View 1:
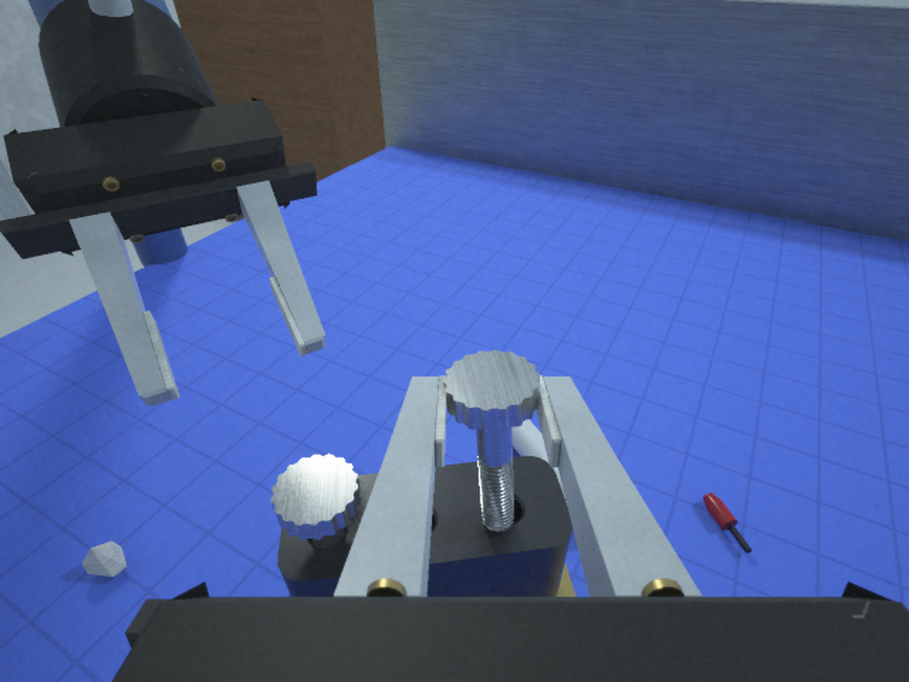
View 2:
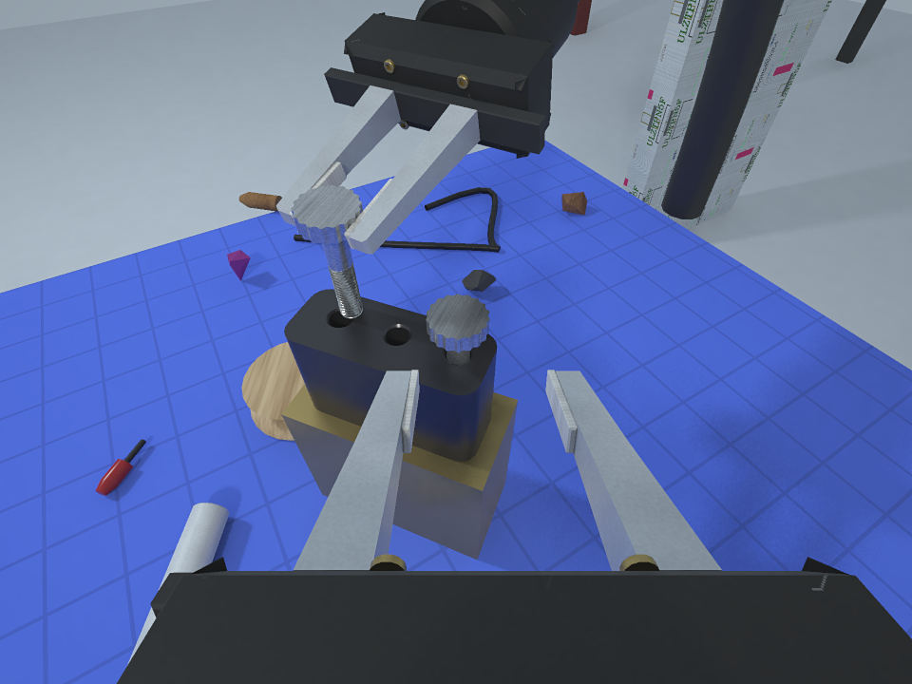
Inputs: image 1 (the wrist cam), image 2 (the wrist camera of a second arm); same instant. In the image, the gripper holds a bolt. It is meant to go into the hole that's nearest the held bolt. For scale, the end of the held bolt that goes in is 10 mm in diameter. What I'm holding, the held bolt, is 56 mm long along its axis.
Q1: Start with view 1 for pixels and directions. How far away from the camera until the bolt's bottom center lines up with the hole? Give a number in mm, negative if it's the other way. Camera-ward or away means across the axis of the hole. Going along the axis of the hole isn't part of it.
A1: +5.1
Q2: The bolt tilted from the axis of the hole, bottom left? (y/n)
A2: no
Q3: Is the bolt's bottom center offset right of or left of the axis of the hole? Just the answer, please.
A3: left
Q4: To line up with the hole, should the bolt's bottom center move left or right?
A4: right
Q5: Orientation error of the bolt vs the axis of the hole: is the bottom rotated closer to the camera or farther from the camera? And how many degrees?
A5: 3.1° closer
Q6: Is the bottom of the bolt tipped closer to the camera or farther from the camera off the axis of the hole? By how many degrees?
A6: 3.1° closer
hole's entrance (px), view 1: (505, 508)
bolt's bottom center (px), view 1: (498, 518)
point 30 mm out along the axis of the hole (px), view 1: (511, 445)
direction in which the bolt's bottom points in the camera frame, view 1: [0.07, 0.82, 0.57]
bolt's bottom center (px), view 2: (351, 310)
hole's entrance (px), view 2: (340, 317)
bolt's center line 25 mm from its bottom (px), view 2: (342, 269)
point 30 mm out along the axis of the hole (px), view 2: (326, 263)
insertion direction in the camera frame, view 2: [0.01, 0.67, 0.74]
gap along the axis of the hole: 1.5 mm
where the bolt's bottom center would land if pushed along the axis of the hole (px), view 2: (352, 313)
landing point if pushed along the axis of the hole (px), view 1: (497, 521)
